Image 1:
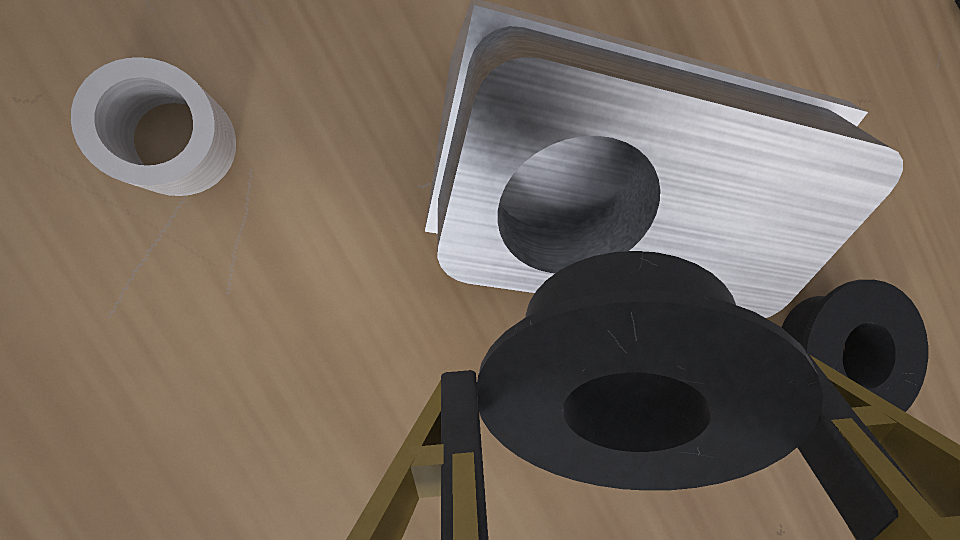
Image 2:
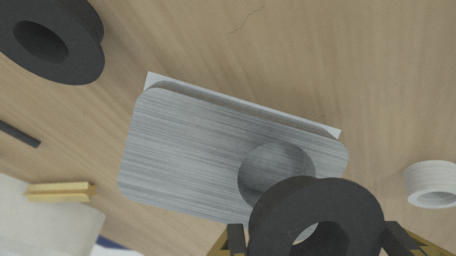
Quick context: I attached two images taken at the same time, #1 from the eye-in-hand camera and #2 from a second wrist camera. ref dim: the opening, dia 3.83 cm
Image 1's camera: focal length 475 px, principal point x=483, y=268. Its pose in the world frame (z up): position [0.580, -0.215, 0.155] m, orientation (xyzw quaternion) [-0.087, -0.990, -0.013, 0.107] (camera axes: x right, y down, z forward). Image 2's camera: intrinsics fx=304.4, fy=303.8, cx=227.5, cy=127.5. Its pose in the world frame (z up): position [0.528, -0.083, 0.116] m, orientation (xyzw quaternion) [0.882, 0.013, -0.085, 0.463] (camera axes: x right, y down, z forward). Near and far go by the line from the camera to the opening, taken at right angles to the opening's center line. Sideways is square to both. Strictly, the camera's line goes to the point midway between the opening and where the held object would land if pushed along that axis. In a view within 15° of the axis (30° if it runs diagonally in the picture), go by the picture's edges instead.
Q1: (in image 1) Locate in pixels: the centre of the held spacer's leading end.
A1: x=626, y=329
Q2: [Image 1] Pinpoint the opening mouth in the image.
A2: x=578, y=212
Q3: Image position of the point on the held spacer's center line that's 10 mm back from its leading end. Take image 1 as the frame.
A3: x=630, y=375
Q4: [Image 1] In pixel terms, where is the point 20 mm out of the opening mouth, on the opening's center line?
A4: x=600, y=267
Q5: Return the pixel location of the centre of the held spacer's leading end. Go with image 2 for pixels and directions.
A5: x=294, y=220
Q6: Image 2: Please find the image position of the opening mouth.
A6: x=276, y=179
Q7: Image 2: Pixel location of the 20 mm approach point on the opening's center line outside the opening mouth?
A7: x=285, y=200
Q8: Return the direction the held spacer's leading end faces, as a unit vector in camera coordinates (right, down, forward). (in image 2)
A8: [-0.27, -0.27, 0.92]
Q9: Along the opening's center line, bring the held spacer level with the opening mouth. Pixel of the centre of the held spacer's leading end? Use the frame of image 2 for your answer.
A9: x=275, y=177
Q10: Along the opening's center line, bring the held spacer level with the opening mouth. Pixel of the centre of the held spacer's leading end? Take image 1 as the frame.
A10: x=580, y=216
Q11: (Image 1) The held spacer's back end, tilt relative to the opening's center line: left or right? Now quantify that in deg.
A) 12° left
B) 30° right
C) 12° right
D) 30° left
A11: A
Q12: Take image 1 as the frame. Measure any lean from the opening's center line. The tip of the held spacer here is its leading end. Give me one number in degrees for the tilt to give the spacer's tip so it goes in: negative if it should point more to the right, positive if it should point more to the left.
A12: +12°
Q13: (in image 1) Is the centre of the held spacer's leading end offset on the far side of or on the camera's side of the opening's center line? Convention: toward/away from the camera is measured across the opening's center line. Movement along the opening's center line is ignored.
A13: far side
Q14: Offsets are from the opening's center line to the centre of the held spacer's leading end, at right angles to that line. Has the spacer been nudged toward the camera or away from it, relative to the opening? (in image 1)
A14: Away from it
